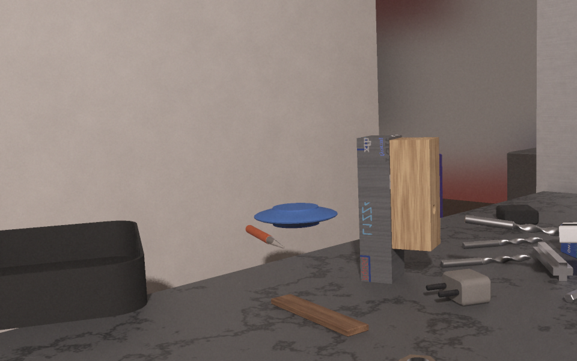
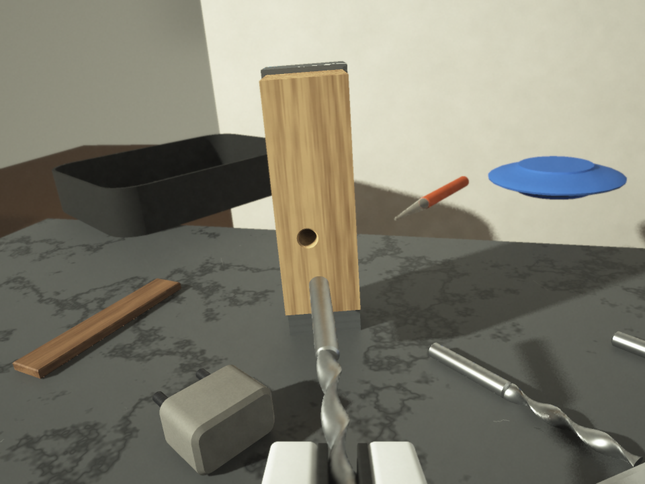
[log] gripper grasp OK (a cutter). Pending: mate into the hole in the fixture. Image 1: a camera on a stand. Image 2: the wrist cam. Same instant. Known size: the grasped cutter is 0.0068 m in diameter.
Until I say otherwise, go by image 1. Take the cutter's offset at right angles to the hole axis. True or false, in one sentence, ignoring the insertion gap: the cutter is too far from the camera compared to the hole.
True, it is too far from the camera.

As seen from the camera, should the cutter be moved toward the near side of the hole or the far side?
near

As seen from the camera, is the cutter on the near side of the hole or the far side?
far

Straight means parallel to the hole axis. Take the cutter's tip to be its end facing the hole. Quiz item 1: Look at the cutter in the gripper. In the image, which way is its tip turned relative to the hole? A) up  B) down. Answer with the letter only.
A

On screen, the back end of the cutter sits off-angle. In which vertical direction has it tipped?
Down

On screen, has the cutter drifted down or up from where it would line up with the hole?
Down

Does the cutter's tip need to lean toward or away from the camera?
It needs to lean away from the camera.

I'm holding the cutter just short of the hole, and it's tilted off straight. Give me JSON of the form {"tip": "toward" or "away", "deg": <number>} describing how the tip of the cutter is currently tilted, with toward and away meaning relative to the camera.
{"tip": "toward", "deg": 3}

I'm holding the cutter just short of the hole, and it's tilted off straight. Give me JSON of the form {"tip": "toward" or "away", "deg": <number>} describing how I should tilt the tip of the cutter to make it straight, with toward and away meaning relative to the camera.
{"tip": "away", "deg": 3}
